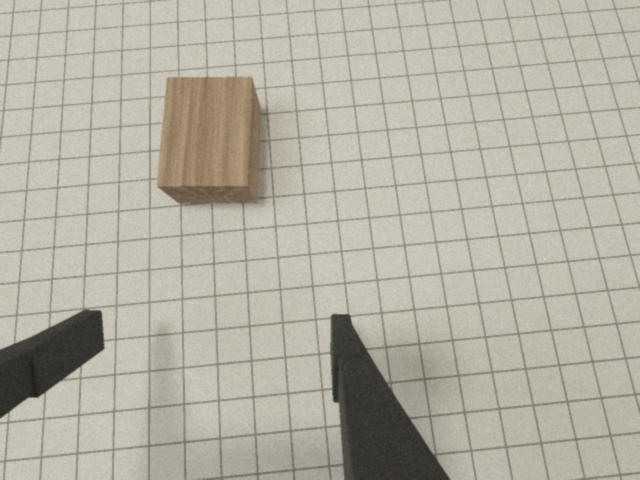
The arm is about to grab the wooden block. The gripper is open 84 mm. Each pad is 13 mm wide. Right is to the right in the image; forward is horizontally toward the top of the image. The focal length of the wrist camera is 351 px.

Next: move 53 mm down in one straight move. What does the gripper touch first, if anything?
The table

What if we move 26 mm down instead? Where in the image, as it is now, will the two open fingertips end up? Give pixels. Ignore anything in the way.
[139, 327] and [328, 330]
